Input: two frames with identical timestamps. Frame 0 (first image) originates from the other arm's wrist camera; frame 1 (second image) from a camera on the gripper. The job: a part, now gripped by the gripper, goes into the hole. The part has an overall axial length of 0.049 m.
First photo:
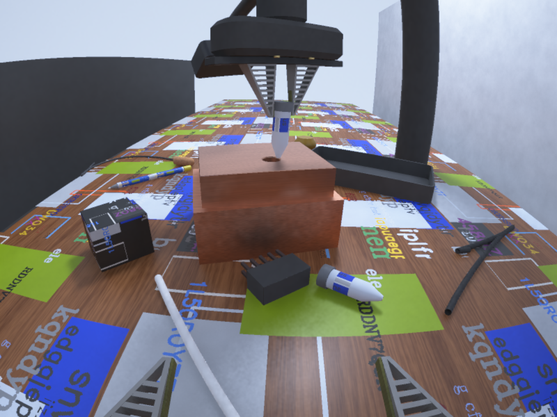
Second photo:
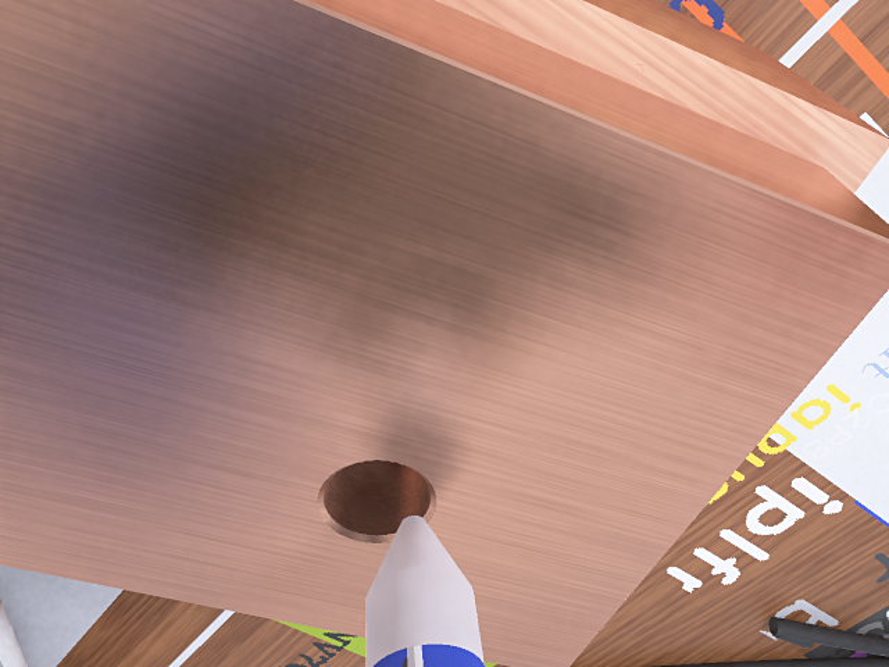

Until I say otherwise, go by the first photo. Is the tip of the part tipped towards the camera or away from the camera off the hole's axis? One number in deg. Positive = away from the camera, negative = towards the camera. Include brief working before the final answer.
If it were straight, the part would be seen about 74° from end-on
It's seen about 75° from end-on
Its back end leans 75 - 74 = 1° away from the camera, so its tip points towards the camera
So: -1

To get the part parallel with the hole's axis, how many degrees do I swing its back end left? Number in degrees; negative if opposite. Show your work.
Tip at (278,157)
30 mm back along its center line: (281,123)
If it were straight, that would be at (279,123)
The difference has a component of 2.1 px right
At about 1.19 px/mm, that's 2.1 / 1.19 = 1.8 mm
Its back end leans asin(1.8 / 30) = 3° that way, so its tip points left
So: +3

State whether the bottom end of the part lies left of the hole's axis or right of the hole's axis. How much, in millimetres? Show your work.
Tip at (278,157), hole at (271,159)
Gap along the axis ≈ 1.3 mm
Pushed straight in, it lands at (278,159)
Its miss has a component of 6.9 px right
Scale that way ≈ 1.15 px/mm
Offset = 6.9 / 1.15 = 6.0 mm
So: Right, 6.0 mm

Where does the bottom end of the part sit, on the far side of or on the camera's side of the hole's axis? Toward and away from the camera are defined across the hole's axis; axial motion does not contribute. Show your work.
The first photo: tip at (278,157), hole at (271,159)
The second photo: tip at (413,523), hole at (377,503)
Let g be the gap along the axis, d the offset away from the first photo's camera, and s the offset to the right in the first photo
s ≈ 6.1 mm
In the first photo it looks 1.4 mm out along the axis: 0.96 g + 0.28 d = 1.4
In the second photo it looks 2.9 mm out along the axis: 0.73 g - 0.57 d + 0.37 s = 2.9
Solving: g = 1.3 mm, d = 0.5 mm
So: Far side
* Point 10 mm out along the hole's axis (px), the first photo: (271,148)
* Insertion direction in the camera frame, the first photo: [-0.03, 0.90, 0.43]
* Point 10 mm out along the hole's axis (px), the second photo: (375,558)
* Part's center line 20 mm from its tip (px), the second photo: (423,647)
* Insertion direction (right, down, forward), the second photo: [-0.05, -0.57, 0.82]
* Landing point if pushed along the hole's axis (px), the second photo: (413,517)

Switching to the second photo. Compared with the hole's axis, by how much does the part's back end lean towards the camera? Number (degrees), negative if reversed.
-1

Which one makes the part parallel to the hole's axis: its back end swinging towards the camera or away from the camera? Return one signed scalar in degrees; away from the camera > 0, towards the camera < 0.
-1
